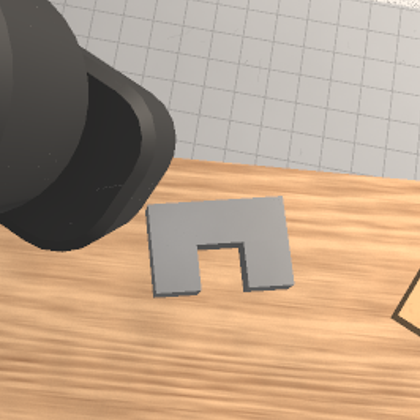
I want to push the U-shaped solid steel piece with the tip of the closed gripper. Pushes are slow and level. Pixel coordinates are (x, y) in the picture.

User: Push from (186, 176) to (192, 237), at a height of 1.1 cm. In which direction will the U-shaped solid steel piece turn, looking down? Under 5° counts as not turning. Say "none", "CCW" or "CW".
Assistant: CCW
